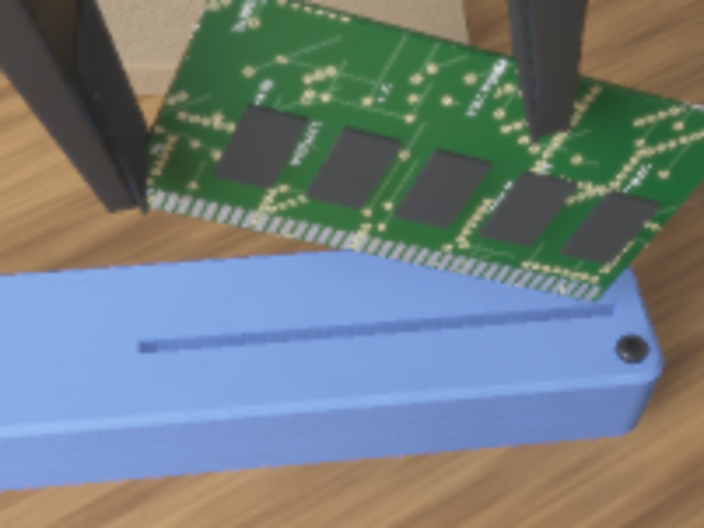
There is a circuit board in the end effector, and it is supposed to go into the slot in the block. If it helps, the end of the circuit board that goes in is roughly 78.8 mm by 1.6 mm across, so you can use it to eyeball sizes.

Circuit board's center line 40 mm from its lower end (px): (494, 64)
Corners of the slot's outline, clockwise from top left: (143, 340), (610, 303), (614, 315), (144, 353)
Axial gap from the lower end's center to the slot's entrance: 20 mm
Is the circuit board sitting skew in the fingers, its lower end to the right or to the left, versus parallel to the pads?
Left
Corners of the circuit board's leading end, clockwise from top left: (133, 197), (584, 293), (586, 301), (133, 205)
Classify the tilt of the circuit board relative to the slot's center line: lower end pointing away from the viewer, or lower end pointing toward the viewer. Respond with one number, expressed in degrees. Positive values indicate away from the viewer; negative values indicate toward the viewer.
-6
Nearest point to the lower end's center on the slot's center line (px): (394, 249)
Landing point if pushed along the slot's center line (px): (359, 330)
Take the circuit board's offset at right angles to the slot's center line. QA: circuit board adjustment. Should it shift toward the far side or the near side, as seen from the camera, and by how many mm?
Far side, 1 mm
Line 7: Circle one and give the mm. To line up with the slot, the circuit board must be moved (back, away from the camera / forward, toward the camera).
Back, away from the camera, 1 mm
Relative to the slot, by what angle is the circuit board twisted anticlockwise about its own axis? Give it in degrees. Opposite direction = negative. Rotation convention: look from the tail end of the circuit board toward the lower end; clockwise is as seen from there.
-4
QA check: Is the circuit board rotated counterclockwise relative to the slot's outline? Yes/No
No
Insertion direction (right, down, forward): [-0.02, 0.61, 0.79]
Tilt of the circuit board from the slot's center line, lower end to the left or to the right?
Left
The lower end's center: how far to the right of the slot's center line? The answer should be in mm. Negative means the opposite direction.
-4
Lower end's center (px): (370, 251)
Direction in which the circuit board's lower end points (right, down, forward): [-0.35, 0.60, 0.72]
